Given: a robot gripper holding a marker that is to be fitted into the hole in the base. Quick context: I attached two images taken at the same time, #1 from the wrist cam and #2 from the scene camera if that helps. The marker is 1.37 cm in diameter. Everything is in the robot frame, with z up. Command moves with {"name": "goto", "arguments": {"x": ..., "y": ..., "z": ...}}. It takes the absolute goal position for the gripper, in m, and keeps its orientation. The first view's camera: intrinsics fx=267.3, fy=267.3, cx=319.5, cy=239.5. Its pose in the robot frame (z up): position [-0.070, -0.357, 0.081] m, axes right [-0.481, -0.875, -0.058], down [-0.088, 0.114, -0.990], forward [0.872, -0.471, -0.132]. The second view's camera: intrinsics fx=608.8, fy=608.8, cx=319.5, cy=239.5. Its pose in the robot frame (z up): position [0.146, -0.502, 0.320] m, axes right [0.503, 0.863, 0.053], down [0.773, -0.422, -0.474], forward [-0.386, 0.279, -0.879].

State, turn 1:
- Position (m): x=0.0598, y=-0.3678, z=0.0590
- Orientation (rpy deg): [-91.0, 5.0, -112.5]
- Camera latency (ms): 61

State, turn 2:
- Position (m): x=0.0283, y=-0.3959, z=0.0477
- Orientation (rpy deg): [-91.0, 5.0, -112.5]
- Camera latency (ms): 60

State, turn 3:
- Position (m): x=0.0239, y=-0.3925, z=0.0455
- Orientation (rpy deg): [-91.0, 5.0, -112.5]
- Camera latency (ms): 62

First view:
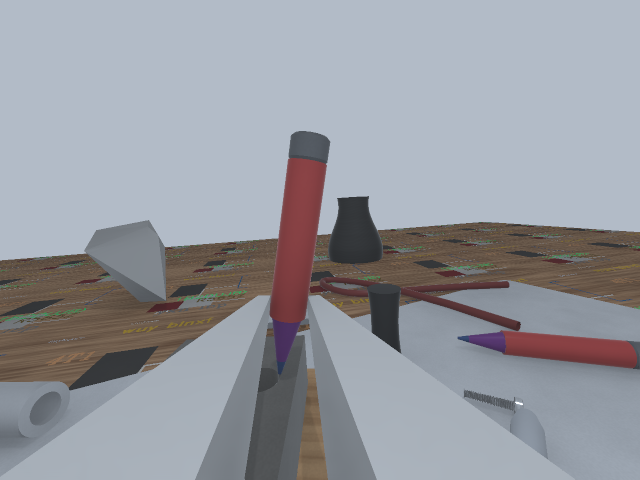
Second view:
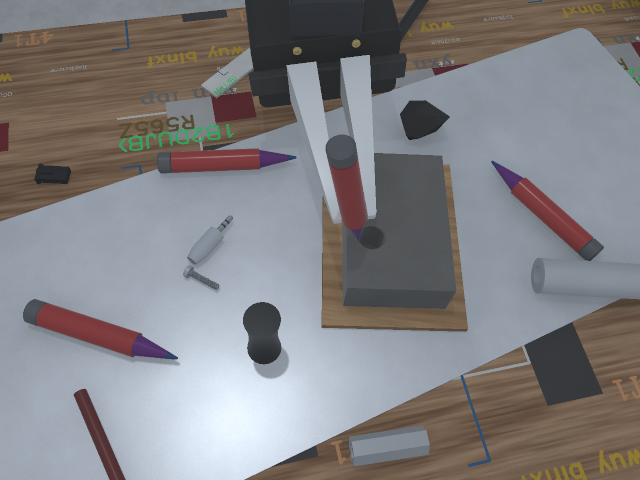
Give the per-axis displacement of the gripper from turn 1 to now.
x=-0.0359, y=-0.0247, z=-0.0135
